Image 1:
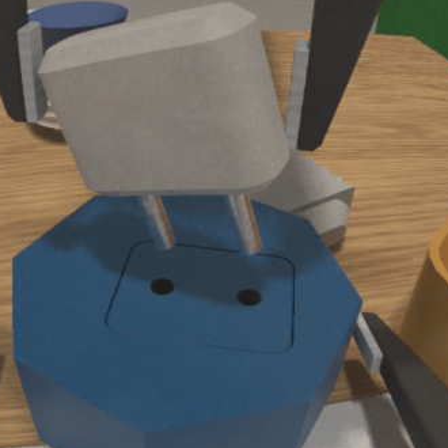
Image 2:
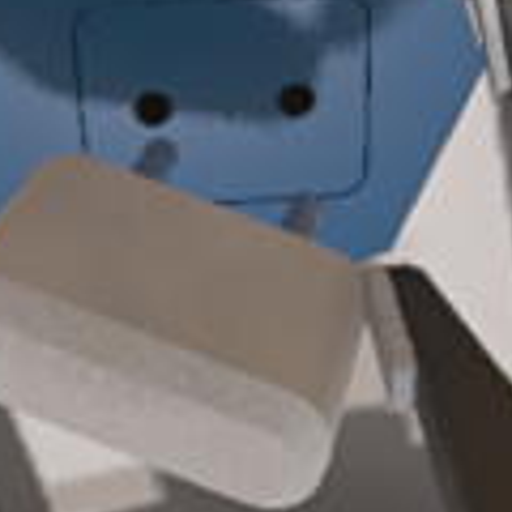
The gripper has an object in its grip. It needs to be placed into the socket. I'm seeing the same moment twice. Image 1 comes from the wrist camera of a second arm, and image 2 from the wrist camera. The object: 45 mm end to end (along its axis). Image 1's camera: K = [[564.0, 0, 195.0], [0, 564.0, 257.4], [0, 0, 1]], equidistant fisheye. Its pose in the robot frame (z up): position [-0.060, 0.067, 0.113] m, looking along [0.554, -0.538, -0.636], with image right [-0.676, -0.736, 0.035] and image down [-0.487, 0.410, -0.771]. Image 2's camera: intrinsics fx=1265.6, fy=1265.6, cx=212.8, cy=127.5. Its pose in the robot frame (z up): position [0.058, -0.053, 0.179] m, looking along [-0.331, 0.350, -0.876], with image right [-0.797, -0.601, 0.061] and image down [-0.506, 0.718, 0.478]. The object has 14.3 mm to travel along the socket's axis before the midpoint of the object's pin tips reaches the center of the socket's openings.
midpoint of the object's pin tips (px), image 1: (207, 248)
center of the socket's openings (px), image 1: (205, 292)
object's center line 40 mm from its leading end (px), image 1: (142, 55)
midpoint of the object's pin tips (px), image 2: (234, 178)
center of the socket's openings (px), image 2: (225, 105)
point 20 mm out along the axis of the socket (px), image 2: (236, 182)
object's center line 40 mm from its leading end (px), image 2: (132, 376)
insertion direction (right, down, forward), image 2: [-0.06, -0.48, 0.88]
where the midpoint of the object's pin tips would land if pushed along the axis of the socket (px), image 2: (226, 123)
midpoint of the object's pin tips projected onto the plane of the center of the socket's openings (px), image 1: (204, 300)
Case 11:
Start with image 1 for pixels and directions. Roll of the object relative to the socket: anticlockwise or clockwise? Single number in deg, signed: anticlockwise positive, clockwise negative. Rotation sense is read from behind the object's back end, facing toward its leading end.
-17
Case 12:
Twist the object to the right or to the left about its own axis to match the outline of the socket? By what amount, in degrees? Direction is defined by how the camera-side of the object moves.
right, 17°
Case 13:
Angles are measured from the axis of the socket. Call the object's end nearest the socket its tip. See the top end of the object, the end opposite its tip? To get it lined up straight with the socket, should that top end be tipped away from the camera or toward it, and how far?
Toward the camera, 3 degrees.
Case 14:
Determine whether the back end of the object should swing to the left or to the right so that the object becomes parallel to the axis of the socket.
right
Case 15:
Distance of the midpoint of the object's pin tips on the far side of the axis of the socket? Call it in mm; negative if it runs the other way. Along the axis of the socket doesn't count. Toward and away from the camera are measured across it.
-2.7
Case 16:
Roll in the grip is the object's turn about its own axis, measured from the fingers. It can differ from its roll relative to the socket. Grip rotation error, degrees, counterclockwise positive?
-16°
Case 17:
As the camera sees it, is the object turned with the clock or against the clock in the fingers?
with
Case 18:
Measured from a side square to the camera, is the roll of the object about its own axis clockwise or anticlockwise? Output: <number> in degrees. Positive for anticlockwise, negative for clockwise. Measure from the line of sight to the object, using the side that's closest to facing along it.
-35
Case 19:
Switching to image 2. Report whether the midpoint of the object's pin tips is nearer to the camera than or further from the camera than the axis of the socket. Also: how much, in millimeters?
further, 2.7 mm
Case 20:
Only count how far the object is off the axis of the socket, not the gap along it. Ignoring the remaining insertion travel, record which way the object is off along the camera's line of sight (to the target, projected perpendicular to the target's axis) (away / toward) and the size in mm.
Away, 2.7 mm
